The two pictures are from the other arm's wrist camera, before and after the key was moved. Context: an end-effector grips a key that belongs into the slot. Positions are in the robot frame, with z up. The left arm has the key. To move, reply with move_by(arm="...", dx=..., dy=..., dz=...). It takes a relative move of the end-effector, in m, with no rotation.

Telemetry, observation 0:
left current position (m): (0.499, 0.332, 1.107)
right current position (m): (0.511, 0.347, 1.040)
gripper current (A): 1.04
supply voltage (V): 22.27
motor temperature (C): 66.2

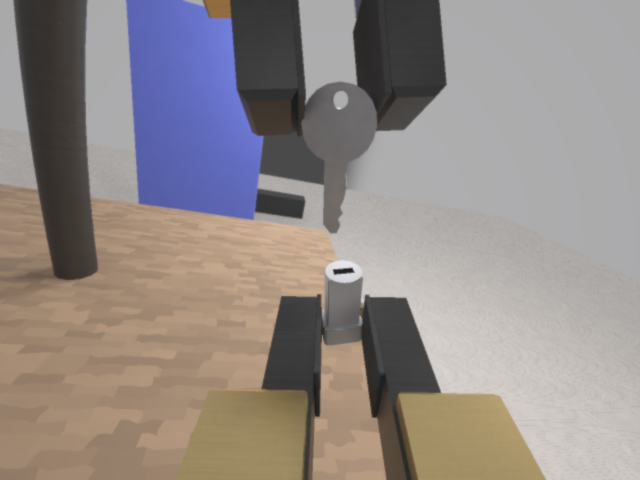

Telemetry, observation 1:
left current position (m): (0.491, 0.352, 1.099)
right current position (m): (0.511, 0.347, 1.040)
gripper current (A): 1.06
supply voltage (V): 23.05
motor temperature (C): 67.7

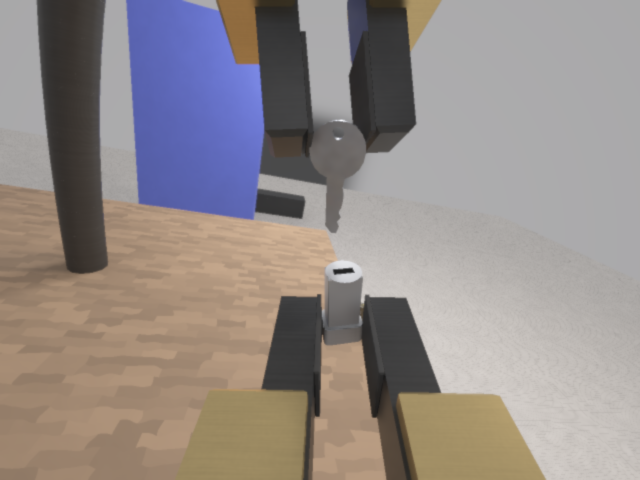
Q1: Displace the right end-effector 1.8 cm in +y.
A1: move_by(arm="right", dx=0.000, dy=0.018, dz=0.000)

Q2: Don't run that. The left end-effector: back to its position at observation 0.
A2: move_by(arm="left", dx=0.008, dy=-0.020, dz=0.008)
